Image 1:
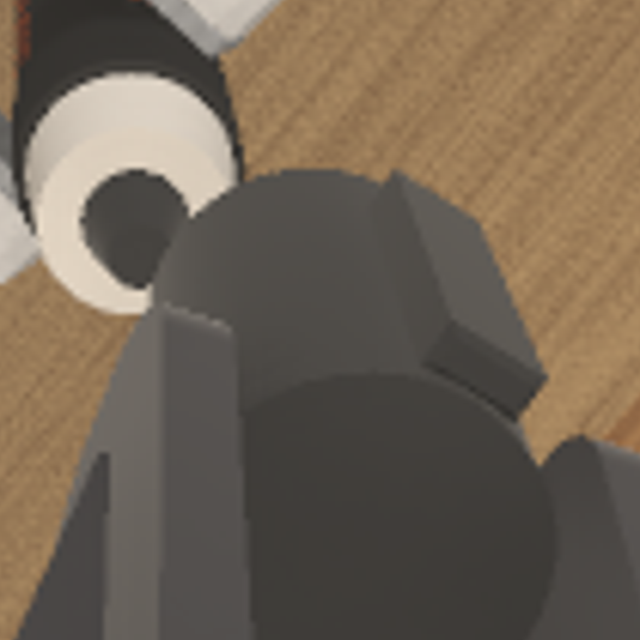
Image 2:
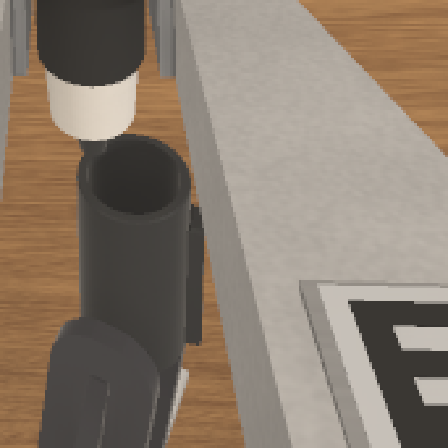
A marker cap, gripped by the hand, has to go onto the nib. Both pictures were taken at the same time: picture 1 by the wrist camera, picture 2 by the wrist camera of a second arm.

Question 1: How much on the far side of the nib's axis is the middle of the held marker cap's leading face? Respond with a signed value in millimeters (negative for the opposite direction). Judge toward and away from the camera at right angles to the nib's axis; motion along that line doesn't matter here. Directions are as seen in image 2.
6.4

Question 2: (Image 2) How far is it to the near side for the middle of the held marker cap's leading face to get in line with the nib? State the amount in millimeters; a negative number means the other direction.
6.4

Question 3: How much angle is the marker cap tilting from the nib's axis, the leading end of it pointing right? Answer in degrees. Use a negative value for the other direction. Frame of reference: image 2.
0

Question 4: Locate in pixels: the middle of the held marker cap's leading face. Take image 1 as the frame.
(307, 318)

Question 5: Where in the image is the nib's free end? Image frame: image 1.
(139, 257)

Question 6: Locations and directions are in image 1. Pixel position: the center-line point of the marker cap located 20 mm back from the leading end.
(338, 453)

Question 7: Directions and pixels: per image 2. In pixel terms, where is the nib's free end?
(93, 144)

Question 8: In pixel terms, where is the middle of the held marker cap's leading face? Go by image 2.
(133, 175)

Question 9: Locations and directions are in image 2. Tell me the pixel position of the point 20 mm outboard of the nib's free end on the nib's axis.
(95, 245)

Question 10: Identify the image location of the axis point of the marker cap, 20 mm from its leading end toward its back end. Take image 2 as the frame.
(133, 270)

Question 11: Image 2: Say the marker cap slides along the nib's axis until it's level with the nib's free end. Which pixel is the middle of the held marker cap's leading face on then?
(133, 113)

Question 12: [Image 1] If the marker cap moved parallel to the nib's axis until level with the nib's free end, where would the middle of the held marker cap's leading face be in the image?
(288, 248)
